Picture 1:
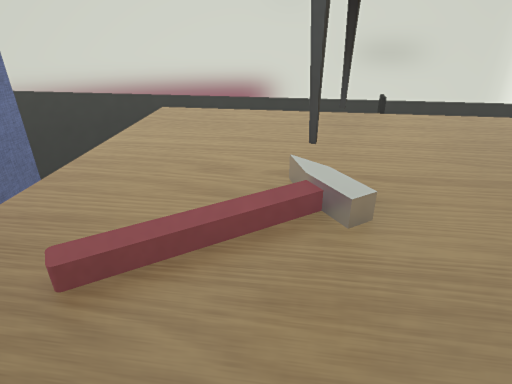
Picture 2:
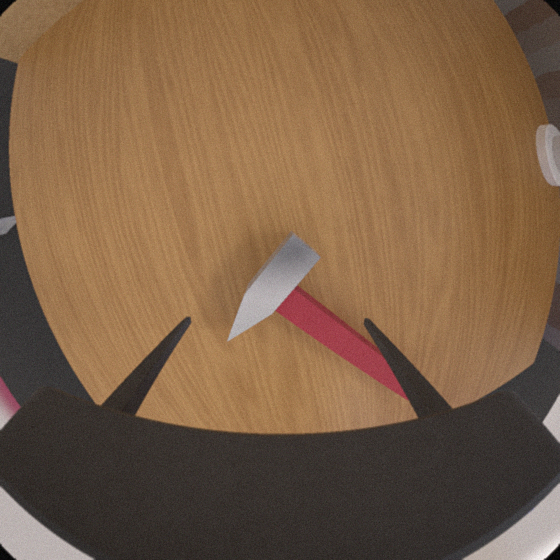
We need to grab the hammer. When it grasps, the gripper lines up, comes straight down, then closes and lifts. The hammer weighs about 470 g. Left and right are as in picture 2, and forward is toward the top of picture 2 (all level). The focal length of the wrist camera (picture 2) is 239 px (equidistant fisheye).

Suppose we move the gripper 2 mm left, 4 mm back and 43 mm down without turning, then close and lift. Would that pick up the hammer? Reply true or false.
false

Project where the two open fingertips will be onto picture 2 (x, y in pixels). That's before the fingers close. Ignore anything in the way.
[207, 298] and [342, 299]

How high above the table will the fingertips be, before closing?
29 mm

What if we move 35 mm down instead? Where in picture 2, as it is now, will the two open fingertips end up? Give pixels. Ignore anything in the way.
[206, 297] and [348, 298]

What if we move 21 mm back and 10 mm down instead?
[200, 340] and [354, 342]
